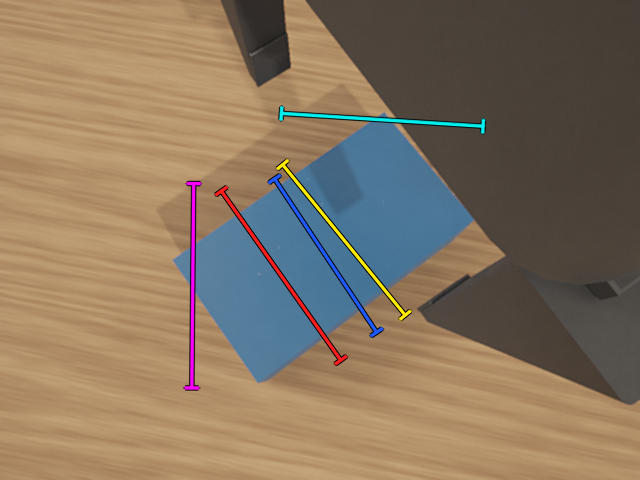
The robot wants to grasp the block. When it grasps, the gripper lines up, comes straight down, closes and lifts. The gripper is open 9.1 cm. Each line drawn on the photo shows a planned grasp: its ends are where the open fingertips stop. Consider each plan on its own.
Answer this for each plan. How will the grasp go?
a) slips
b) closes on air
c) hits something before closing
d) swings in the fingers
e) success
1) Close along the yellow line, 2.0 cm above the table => e
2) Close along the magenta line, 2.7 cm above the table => a
